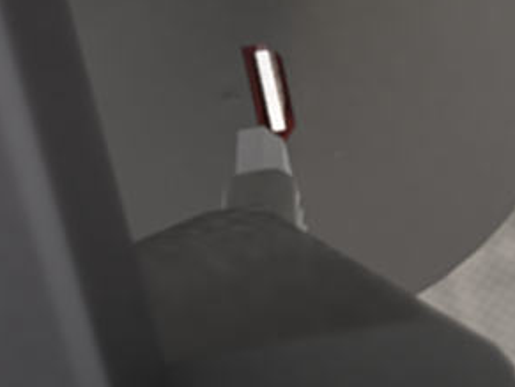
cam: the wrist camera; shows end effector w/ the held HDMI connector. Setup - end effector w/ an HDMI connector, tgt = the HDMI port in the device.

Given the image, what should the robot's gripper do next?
It's lined up and straight, so slide it straight in.

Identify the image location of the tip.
(272, 182)

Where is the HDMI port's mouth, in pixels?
(270, 94)

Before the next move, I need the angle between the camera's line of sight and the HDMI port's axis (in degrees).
31 deg

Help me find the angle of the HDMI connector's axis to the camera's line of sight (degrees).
36 deg

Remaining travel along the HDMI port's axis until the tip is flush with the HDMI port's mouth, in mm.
17.7 mm

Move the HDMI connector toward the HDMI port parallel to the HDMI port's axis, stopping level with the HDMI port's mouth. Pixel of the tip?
(271, 94)
